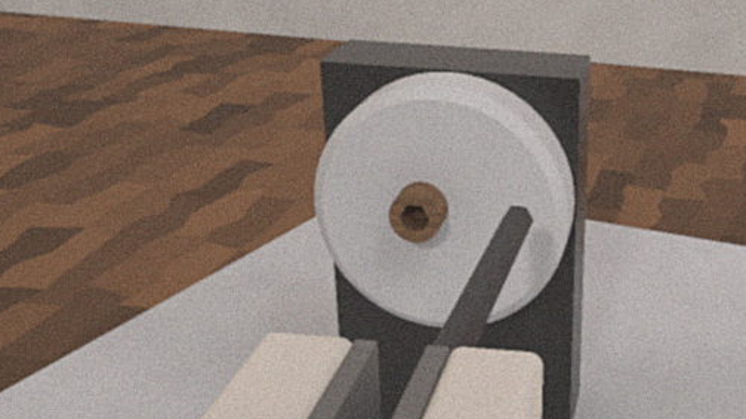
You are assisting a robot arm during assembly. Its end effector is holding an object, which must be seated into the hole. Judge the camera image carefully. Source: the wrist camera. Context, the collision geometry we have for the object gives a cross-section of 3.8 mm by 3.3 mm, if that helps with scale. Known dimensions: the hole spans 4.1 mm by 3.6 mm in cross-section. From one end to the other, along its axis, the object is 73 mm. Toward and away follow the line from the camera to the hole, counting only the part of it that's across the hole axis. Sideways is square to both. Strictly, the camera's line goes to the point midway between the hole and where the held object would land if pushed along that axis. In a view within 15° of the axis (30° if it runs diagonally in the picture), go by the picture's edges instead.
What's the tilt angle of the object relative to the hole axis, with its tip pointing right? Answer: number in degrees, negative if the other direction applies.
1
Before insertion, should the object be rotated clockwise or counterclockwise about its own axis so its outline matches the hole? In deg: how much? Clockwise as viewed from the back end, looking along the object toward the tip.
0°
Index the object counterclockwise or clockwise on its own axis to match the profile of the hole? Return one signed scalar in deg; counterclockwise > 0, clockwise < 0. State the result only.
0
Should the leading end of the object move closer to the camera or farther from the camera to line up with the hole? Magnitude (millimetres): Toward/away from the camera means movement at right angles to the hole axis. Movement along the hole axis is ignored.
11.9 mm farther
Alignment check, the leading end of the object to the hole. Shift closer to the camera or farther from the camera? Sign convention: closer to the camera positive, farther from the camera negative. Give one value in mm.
-11.9
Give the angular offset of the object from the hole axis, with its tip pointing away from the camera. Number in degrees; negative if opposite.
2
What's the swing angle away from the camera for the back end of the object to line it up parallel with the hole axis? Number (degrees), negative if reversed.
2
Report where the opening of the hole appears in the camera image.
(414, 218)
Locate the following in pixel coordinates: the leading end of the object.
(518, 218)
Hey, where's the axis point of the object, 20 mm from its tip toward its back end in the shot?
(489, 276)
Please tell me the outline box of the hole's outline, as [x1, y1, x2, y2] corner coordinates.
[399, 205, 429, 231]
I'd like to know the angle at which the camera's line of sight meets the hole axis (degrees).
25
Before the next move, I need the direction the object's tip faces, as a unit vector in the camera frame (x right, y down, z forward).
[0.06, -0.40, 0.92]
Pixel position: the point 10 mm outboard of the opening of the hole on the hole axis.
(395, 245)
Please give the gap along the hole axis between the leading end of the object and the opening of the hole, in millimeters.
11.0
